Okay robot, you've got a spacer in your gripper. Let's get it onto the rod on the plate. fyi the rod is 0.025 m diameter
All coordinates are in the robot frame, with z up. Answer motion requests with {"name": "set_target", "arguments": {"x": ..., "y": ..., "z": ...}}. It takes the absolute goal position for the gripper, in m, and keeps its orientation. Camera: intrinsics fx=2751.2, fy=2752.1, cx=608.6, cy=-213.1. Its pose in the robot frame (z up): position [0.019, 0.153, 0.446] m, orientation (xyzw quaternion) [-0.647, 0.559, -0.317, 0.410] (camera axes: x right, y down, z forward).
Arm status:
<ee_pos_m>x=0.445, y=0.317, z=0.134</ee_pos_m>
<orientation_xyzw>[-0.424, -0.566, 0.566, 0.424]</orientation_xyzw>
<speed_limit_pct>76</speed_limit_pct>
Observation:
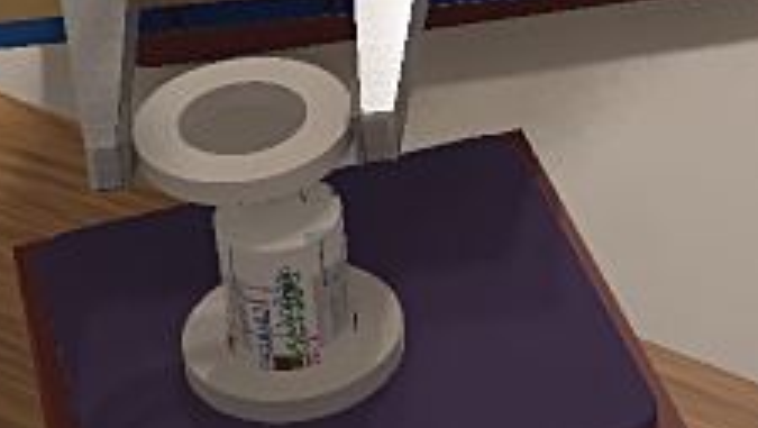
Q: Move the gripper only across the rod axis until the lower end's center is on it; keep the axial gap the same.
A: {"name": "set_target", "arguments": {"x": 0.426, "y": 0.305, "z": 0.134}}
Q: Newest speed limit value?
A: 76%
